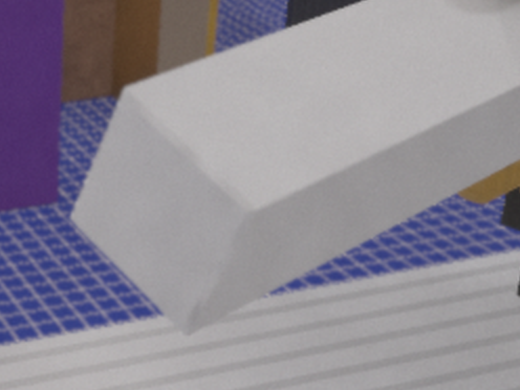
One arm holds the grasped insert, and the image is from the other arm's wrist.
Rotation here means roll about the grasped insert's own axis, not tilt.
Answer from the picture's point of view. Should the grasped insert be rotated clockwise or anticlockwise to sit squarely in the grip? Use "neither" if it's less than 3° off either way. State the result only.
Anticlockwise
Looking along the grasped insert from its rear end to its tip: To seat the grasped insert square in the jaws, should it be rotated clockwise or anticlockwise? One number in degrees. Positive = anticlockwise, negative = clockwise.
-23.0
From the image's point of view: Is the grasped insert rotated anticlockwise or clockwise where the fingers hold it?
Clockwise
